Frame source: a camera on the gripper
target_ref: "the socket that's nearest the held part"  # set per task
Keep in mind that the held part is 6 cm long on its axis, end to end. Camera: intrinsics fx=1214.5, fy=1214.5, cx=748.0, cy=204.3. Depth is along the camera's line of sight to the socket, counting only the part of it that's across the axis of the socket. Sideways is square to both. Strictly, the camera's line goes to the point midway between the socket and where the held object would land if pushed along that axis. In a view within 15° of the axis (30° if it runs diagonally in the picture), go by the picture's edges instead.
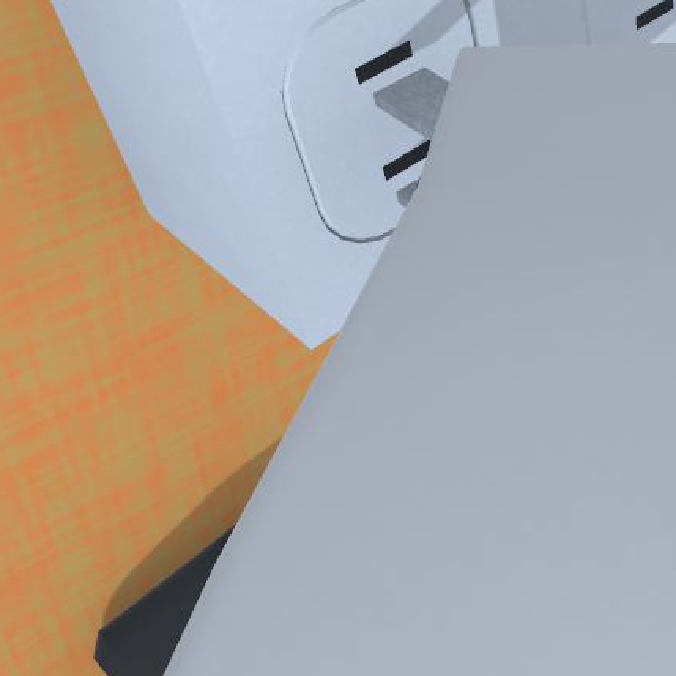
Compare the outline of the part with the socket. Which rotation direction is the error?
Clockwise
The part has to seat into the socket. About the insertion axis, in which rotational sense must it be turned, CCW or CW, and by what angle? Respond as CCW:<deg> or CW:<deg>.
CCW:2
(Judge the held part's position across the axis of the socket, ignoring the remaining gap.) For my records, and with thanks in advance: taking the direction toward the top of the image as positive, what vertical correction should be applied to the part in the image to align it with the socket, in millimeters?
+1.4 mm
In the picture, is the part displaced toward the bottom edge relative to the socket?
Yes
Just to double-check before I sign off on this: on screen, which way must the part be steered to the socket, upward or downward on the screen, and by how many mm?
Upward, 1.4 mm
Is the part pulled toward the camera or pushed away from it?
pushed
